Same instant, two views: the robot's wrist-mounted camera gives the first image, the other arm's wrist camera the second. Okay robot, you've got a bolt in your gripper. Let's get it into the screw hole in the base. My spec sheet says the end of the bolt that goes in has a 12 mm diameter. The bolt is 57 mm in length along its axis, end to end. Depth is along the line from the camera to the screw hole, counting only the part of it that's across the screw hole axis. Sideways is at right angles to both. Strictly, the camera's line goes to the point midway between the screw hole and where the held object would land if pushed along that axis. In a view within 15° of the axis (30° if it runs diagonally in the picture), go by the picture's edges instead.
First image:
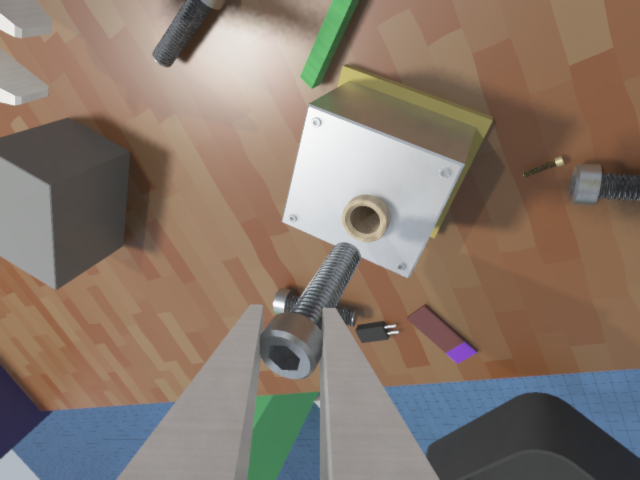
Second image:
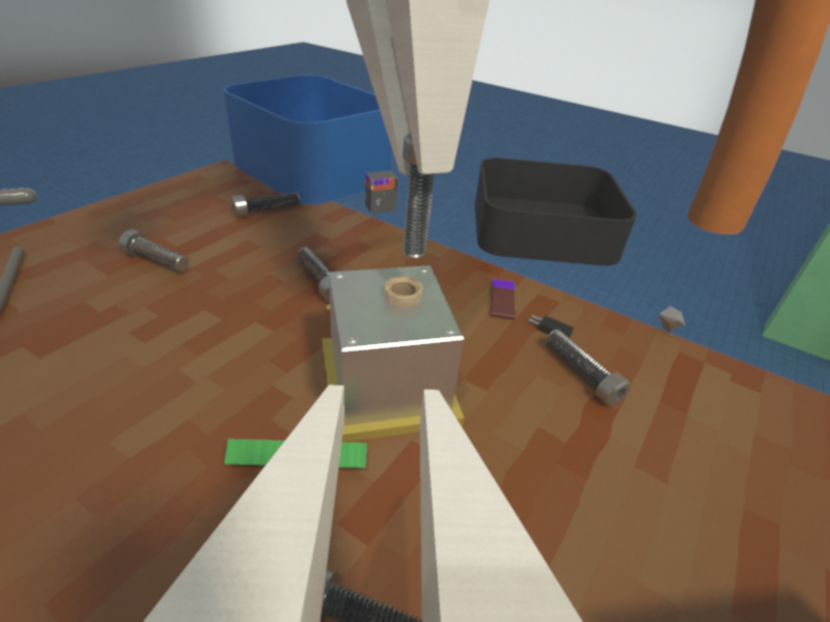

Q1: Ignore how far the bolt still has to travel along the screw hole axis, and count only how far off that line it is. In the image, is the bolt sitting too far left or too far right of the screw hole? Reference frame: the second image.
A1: Right

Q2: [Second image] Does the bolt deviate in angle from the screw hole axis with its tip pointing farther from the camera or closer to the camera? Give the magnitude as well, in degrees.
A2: Closer, 1°

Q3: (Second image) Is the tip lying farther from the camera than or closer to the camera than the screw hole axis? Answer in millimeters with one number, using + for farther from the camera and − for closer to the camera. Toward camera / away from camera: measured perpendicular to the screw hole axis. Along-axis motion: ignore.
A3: 1.7

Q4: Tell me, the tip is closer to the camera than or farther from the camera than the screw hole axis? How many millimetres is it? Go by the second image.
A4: Farther, 1.7 mm

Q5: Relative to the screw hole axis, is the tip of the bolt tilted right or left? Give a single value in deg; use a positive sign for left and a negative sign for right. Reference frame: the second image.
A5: 1
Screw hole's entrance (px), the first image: (363, 221)
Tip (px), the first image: (346, 254)
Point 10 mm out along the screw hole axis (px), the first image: (356, 232)
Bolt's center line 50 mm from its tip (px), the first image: (293, 341)
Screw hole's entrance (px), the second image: (403, 286)
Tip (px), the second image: (414, 251)
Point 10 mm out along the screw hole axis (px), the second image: (404, 270)
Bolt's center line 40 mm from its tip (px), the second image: (421, 174)
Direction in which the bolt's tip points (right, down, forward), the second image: [-0.09, 0.80, 0.59]
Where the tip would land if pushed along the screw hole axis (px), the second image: (411, 285)
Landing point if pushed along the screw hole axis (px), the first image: (362, 230)

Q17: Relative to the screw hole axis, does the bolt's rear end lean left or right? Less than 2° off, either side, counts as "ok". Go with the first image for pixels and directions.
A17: ok
